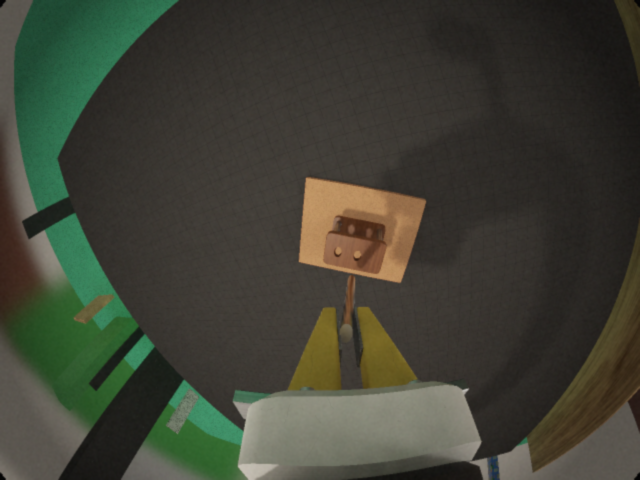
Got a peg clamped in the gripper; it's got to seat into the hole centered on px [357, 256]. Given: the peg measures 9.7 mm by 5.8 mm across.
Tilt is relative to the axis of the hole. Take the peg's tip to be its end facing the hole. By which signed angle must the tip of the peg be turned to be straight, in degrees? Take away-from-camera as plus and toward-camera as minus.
-21°
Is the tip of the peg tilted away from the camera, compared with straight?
Yes
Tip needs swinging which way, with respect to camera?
Toward the camera.
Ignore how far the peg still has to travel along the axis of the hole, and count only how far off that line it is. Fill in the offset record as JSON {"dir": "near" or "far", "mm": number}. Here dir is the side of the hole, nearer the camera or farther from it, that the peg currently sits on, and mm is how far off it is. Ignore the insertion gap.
{"dir": "far", "mm": 11.0}
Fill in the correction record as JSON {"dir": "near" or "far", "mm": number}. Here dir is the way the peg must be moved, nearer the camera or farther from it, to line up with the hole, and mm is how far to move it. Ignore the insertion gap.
{"dir": "near", "mm": 11.0}
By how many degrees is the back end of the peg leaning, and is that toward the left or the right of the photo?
2°, toward the right.
